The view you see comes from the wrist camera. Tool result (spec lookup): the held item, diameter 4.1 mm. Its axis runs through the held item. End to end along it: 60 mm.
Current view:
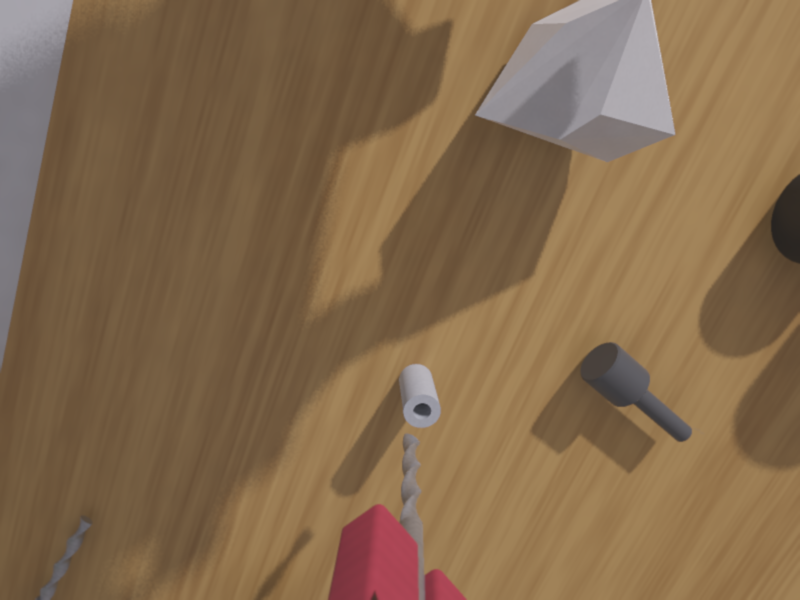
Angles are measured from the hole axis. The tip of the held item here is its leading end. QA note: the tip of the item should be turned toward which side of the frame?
Left
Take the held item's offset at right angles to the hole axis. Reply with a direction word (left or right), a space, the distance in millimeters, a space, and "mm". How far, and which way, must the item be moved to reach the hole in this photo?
right 3.7 mm
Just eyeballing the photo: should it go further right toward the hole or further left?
It should go further right.
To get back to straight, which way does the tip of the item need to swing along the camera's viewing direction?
Toward the camera
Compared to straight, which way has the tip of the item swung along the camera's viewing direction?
Away from the camera
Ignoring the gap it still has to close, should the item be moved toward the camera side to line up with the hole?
Yes
